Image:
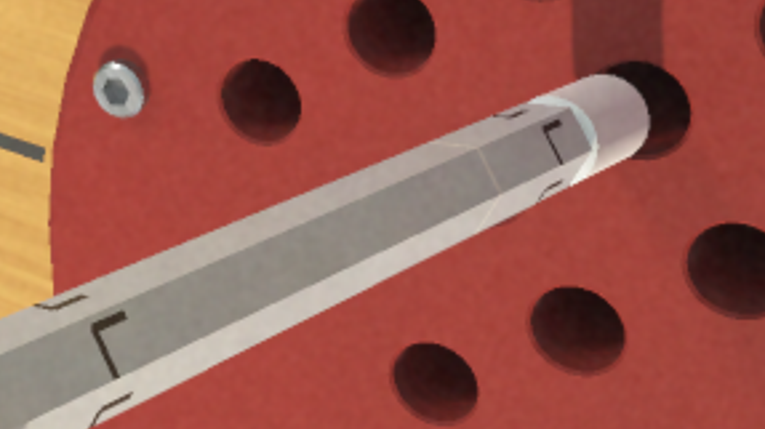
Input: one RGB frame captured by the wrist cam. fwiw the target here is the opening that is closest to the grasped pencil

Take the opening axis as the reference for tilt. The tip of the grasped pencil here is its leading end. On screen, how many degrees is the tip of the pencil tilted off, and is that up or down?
8°, down
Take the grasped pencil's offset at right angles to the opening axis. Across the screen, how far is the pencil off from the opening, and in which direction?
2 mm to the left
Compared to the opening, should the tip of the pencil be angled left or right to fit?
Left.
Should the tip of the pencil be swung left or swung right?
It should be swung left.
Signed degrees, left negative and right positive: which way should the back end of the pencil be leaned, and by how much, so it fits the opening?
+6°
